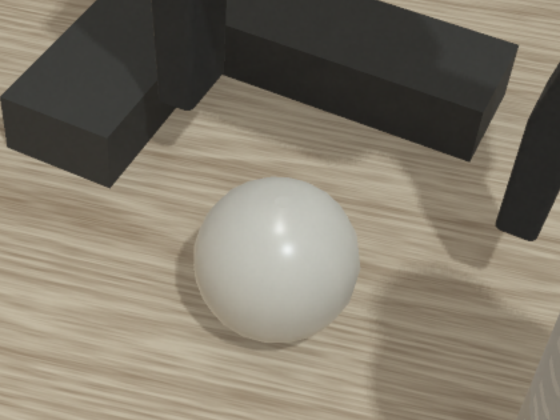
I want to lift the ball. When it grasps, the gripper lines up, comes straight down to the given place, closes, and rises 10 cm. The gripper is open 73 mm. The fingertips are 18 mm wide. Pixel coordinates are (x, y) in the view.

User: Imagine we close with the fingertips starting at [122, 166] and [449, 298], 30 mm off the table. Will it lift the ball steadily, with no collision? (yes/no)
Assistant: no
